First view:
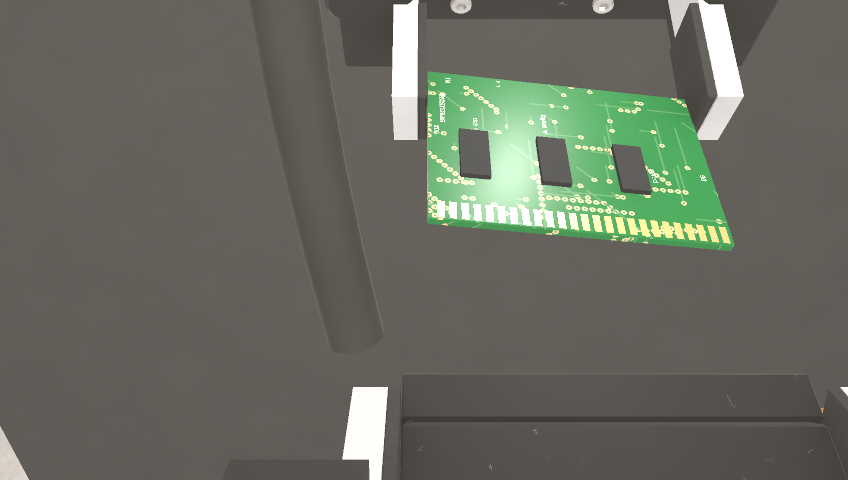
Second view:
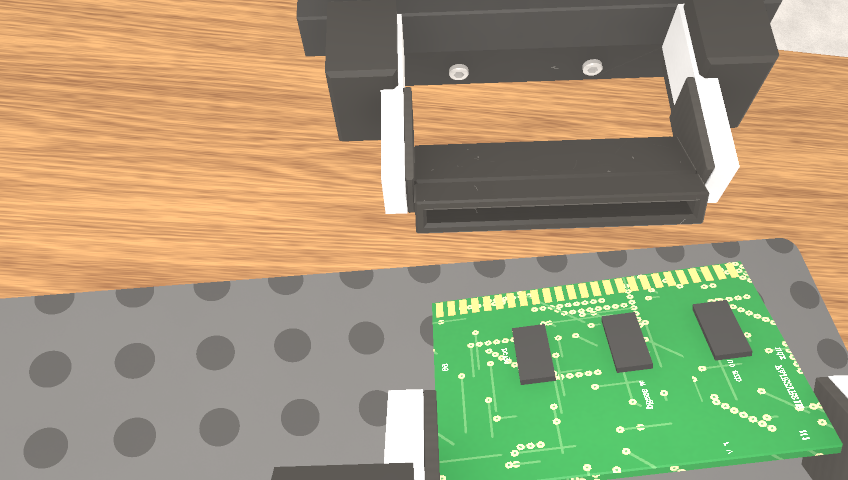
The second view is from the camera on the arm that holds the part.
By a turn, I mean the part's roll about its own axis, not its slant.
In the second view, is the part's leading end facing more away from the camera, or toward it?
away

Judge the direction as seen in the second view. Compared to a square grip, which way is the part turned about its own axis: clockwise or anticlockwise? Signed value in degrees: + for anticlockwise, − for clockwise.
8

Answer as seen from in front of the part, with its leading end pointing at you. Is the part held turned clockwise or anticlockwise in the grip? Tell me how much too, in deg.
clockwise, 8 degrees

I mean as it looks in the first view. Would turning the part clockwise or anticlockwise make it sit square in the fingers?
anticlockwise

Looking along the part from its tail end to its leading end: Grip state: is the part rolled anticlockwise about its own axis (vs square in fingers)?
yes
